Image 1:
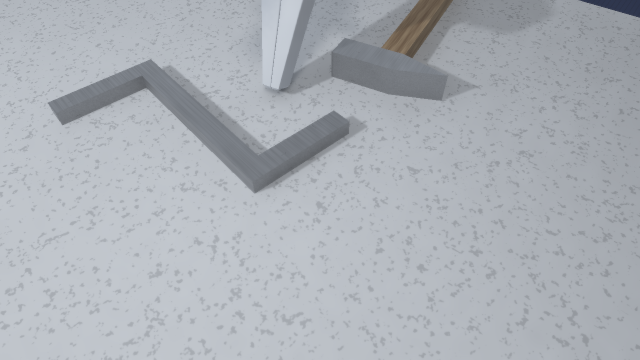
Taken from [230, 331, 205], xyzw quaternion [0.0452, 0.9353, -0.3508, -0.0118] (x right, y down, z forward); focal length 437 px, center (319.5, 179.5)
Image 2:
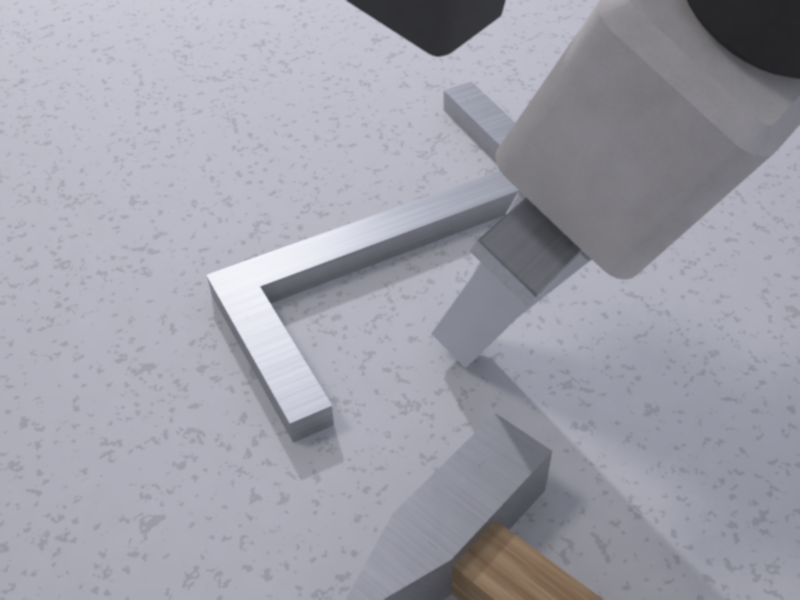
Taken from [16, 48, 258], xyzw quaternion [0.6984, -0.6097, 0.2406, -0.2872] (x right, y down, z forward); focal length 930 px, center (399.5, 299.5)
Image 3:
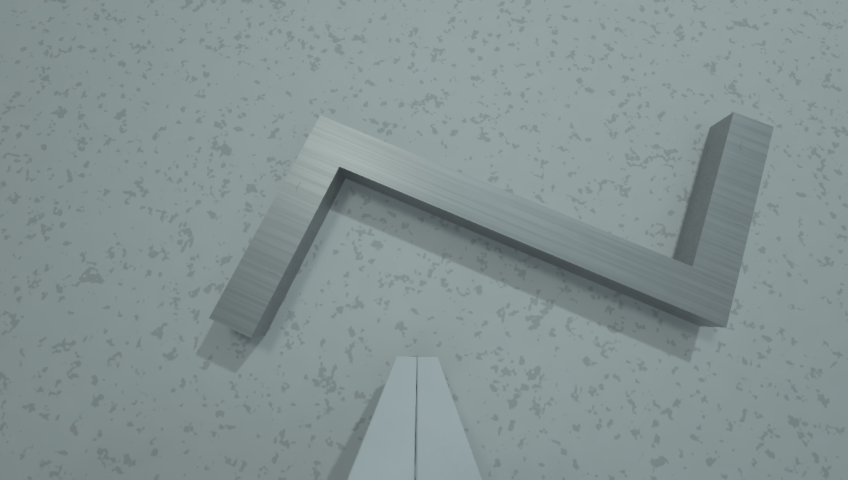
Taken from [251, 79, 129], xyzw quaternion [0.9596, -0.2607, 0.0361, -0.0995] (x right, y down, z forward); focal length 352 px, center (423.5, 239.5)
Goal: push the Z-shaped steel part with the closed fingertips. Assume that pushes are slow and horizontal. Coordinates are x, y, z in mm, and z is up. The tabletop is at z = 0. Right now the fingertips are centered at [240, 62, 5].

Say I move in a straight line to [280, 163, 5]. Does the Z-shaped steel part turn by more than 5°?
Yes

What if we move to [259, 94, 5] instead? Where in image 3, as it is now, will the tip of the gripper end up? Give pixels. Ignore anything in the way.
[416, 267]
